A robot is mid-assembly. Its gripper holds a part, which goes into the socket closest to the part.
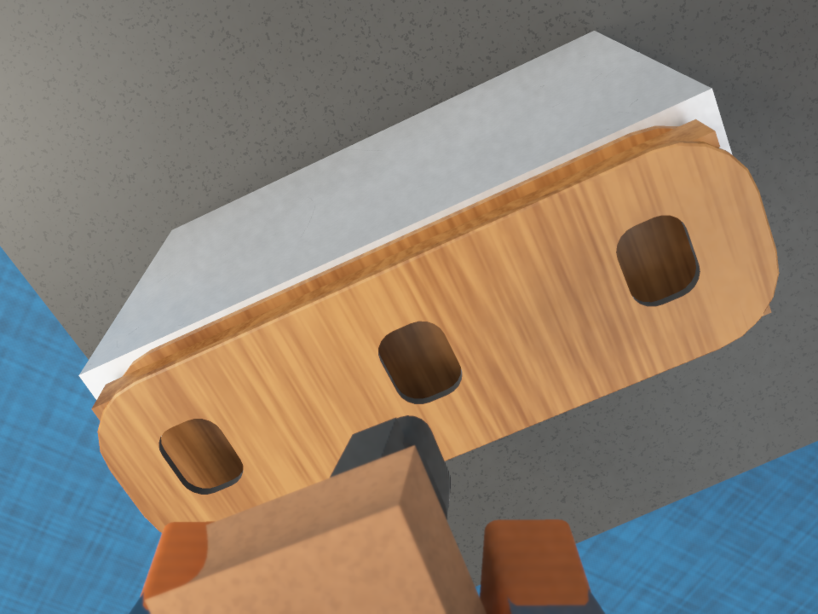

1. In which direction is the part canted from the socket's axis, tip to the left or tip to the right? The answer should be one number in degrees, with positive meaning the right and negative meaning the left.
6
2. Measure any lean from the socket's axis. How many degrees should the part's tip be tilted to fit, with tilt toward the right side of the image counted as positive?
-6°
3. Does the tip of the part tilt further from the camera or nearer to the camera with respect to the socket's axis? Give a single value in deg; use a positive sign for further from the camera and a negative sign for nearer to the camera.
17
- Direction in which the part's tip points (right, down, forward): [0.09, -0.14, 0.99]
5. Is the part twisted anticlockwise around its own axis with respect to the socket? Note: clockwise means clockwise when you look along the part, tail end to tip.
No
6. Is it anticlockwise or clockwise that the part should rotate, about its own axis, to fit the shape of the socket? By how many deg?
2° anticlockwise
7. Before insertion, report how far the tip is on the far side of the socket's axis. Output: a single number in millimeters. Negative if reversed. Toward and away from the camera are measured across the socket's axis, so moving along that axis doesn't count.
1.3
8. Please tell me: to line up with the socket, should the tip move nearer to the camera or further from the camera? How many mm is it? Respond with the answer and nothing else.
1.3 mm nearer
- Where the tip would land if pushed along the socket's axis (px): (401, 371)
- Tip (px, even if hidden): (408, 462)
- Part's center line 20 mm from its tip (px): (394, 511)
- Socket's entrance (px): (420, 363)
